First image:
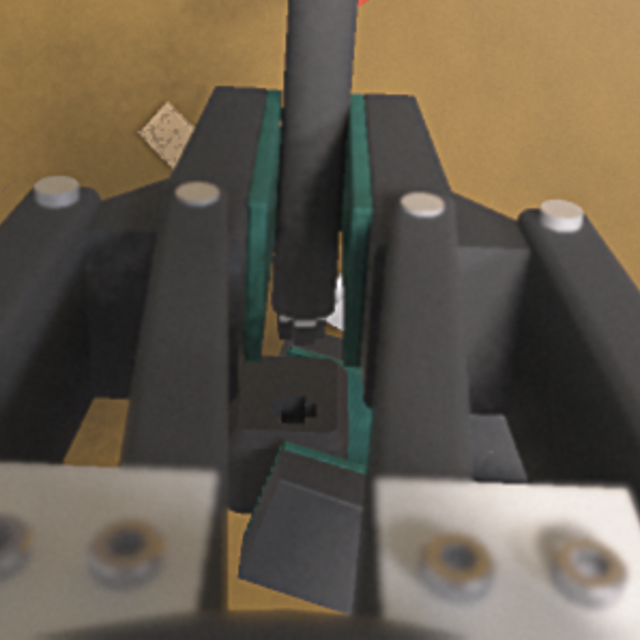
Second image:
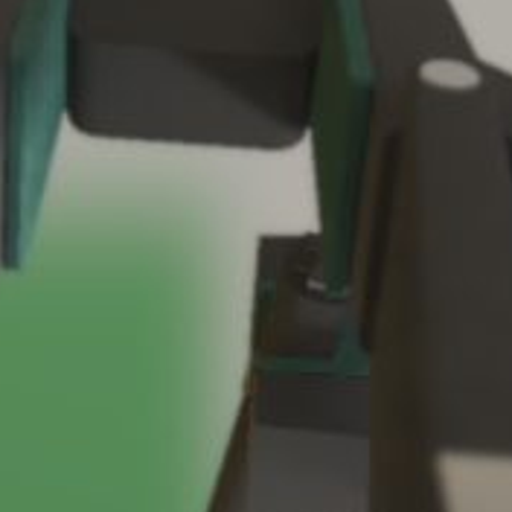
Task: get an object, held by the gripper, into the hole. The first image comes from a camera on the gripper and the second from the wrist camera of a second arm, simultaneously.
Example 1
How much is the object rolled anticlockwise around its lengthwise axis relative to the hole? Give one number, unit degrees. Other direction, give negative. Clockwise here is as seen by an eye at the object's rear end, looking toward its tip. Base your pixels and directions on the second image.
10
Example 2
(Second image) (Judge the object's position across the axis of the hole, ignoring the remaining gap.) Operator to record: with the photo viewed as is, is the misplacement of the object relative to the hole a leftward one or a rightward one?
Rightward
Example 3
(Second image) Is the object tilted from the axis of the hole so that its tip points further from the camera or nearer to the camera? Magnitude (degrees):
1° further
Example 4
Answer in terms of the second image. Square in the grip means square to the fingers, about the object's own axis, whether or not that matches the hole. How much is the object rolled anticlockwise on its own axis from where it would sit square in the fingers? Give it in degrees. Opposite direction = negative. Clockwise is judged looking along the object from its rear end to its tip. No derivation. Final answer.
10
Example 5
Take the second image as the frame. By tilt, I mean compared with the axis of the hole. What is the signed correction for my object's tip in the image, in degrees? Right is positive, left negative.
-6°
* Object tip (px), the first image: (300, 335)
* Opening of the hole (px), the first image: (293, 409)
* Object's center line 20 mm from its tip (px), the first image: (308, 212)
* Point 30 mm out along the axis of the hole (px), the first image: (301, 256)
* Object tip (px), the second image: (331, 246)
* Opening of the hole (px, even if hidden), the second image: (233, 98)
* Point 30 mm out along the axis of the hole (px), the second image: (216, 266)
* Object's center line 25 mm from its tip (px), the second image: (290, 365)
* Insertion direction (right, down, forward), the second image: [0.06, -0.79, -0.61]
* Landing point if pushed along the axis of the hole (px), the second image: (355, 111)
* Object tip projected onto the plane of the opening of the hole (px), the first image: (294, 462)
